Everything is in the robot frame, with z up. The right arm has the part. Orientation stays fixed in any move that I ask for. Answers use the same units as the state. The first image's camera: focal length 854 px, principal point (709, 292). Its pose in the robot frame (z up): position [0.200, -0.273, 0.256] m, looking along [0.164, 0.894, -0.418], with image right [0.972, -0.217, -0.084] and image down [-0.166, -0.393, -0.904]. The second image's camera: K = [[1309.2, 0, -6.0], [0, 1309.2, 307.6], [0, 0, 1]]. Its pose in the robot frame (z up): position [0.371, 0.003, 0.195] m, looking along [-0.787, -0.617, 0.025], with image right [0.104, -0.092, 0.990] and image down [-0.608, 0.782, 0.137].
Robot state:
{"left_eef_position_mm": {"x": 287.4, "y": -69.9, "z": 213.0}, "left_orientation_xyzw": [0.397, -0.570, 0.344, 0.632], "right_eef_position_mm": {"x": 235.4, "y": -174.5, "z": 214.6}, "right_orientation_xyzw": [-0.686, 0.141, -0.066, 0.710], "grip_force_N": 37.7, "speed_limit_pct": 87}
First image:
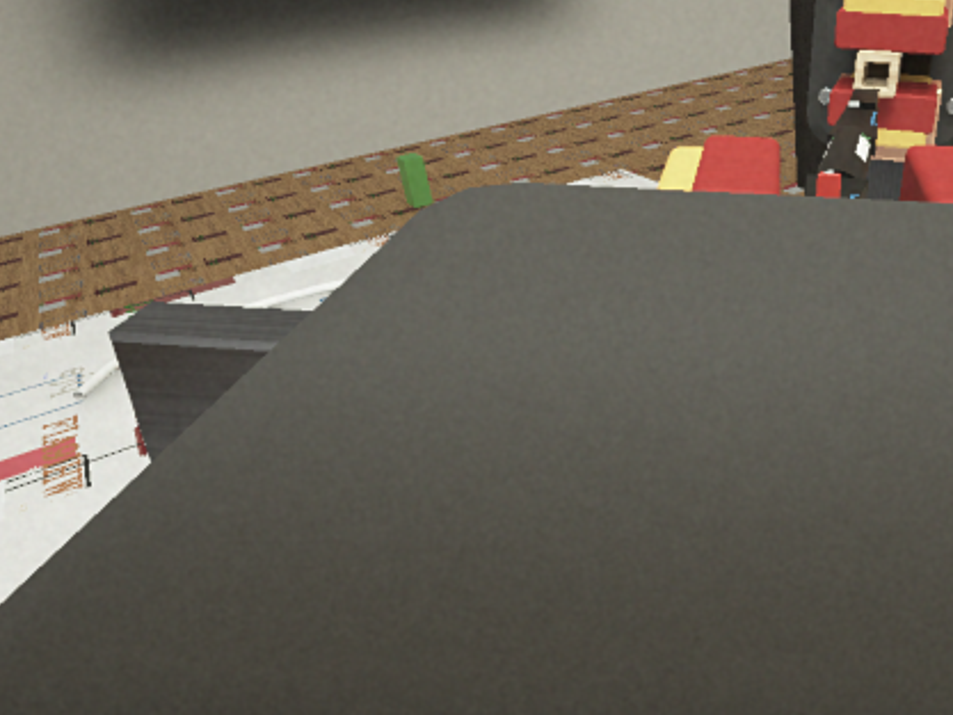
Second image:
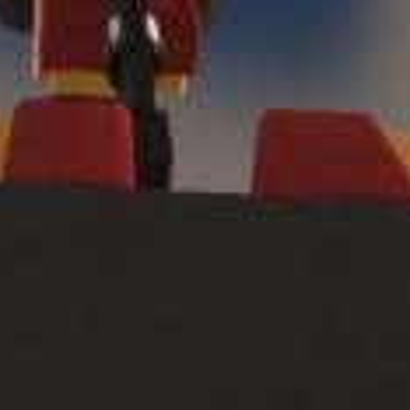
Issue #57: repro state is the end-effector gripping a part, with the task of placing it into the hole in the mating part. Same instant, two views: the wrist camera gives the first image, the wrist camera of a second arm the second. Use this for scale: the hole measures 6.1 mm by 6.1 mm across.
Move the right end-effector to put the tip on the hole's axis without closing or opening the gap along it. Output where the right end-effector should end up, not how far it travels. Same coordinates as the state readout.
{"x": 236.0, "y": -174.7, "z": 216.4}
